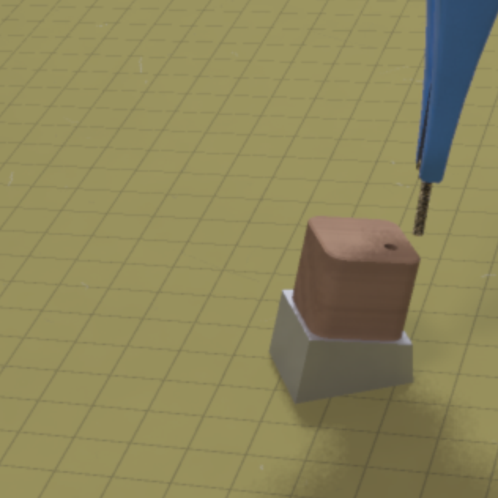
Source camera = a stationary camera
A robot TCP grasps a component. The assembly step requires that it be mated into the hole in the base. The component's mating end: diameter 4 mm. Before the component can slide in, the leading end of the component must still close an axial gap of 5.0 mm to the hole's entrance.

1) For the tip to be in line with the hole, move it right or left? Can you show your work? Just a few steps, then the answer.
Tip at (417, 234), hole at (391, 247)
Gap along the axis ≈ 5.0 mm
Pushed straight in, it lands at (414, 247)
Its miss has a component of 23.1 px right
Scale that way ≈ 3.0 px/mm
Offset = 23.1 / 3.0 = 7.7 mm
Final answer: Left
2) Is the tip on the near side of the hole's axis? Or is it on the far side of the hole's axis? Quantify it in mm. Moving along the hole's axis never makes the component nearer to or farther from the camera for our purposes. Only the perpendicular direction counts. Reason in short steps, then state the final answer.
Tip at (417, 234), hole at (391, 247)
Gap along the axis ≈ 5.0 mm
Pushed straight in, it lands at (414, 247)
Its miss has a component of 4.5 px to the far side
Scale that way ≈ 1.19 px/mm
Offset = 4.5 / 1.19 = 3.8 mm
Final answer: 3.8 mm to the far side
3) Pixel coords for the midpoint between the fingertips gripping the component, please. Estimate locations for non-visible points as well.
(428, 174)
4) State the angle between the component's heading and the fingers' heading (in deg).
0
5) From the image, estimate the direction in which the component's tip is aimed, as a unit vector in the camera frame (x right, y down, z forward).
[-0.10, 0.90, 0.42]
